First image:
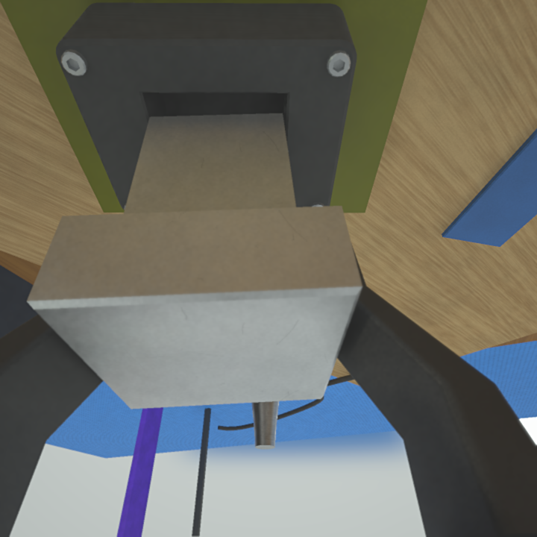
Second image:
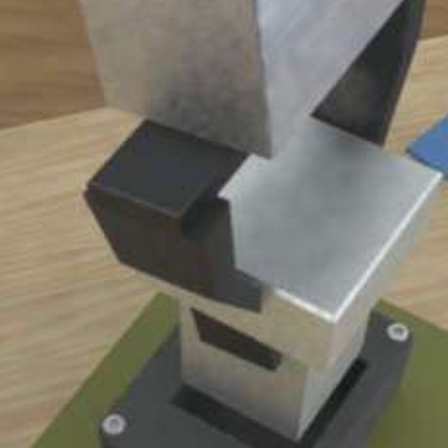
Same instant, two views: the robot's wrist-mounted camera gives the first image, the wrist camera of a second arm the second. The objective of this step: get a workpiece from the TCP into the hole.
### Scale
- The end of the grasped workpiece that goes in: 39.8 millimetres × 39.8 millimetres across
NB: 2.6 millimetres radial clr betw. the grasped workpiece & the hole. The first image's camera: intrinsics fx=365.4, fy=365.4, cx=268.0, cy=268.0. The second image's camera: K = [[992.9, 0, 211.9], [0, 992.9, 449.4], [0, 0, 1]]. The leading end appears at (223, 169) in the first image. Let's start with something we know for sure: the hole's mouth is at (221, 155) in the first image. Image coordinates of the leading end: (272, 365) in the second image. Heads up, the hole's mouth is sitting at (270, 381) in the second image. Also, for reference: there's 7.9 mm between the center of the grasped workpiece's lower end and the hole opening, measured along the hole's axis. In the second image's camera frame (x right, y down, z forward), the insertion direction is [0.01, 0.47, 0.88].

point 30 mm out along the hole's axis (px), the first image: (214, 215)
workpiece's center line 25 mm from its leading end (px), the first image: (221, 221)
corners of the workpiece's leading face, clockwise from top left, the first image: (149, 116), (282, 113), (279, 210), (176, 213)
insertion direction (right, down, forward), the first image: [0.00, -0.80, 0.60]
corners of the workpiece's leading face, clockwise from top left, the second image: (250, 294), (361, 349), (296, 442), (182, 381)
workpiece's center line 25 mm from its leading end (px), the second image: (278, 313)
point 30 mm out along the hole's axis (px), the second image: (274, 326)
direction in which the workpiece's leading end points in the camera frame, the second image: [-0.01, 0.51, 0.86]
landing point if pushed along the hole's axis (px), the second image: (271, 379)
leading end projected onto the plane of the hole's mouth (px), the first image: (224, 155)
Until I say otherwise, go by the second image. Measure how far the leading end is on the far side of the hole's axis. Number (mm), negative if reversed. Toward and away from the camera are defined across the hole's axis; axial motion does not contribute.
1.0
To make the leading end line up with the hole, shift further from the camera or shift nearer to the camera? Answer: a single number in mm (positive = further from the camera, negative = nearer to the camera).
-1.0
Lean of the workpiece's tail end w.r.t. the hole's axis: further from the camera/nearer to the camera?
further
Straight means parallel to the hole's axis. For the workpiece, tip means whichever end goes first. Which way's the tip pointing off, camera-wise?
Toward the camera.
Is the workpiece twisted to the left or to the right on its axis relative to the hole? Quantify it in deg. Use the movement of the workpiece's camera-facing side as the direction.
0°
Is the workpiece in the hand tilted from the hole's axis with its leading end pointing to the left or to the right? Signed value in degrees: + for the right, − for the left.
-1
